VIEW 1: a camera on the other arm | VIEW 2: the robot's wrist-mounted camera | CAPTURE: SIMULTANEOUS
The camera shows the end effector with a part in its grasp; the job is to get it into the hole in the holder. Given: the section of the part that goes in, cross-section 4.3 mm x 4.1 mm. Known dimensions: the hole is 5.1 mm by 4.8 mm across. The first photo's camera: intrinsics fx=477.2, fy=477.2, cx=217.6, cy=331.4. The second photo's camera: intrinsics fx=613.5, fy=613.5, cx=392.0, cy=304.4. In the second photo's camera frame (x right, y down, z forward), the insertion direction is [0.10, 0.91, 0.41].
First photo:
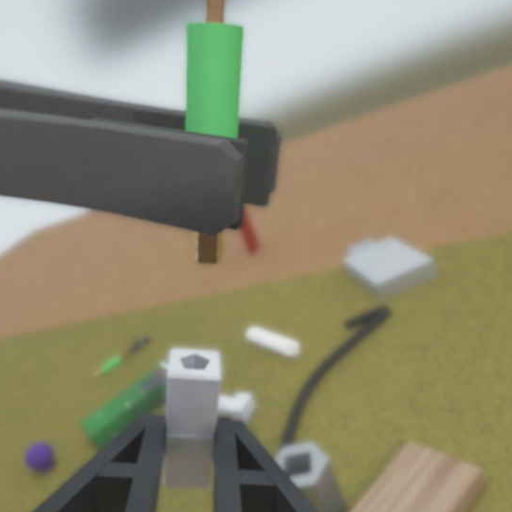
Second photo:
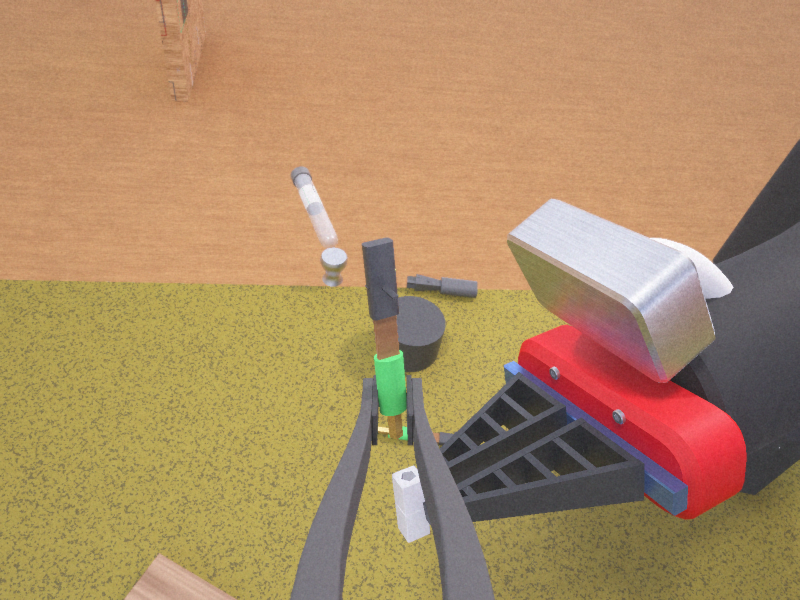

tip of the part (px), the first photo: (207, 259)
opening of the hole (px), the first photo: (194, 362)
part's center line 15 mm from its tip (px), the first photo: (211, 152)
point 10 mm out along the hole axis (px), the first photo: (198, 305)
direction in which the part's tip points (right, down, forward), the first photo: [-0.04, 0.88, 0.48]
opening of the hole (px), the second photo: (408, 475)
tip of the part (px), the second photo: (396, 435)
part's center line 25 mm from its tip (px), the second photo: (389, 367)
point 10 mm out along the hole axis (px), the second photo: (405, 450)
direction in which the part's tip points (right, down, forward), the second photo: [0.08, 0.90, 0.44]
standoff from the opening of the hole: 16.4 mm
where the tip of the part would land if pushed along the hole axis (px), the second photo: (400, 476)
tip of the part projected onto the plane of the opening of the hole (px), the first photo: (200, 355)
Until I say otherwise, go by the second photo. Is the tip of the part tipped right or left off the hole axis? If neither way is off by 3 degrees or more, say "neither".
neither
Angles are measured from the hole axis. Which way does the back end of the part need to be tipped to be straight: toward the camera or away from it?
The back end needs to be tipped away from the camera.
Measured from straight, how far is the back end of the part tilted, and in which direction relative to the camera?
2°, toward the camera
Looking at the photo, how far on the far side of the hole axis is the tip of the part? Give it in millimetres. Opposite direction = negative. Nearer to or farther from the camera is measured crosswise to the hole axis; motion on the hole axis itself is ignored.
-0.1
